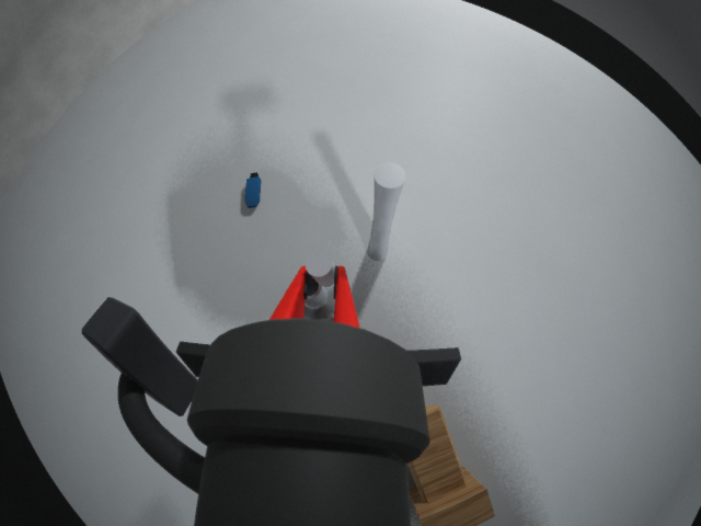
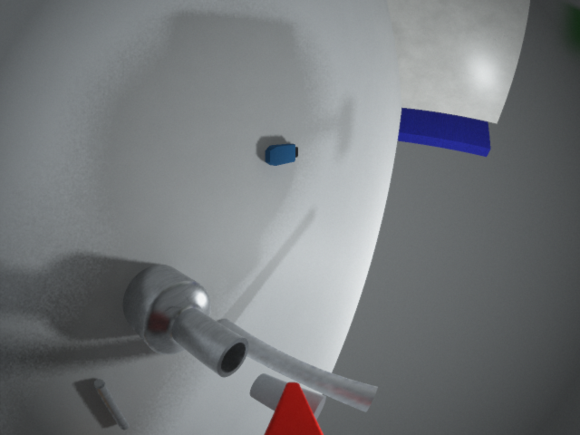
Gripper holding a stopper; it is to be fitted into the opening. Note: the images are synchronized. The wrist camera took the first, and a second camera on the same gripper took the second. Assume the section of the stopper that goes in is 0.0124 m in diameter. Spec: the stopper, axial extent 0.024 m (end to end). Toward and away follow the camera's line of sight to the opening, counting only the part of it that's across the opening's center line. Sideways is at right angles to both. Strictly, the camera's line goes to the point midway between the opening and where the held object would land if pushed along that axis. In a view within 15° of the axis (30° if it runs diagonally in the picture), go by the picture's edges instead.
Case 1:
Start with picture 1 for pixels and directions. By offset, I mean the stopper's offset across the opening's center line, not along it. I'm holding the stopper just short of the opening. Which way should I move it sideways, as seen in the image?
Left.

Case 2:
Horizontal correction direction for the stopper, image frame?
left

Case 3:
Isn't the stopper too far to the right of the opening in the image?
Yes

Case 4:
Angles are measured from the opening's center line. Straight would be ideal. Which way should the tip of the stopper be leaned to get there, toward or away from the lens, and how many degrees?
Away from the lens, 2°

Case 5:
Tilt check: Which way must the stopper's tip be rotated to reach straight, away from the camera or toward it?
The tip must be rotated 2° away from the camera.

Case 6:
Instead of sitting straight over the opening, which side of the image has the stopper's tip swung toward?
Right

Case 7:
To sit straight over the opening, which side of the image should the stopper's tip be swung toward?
Left

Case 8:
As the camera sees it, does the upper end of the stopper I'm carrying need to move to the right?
Yes
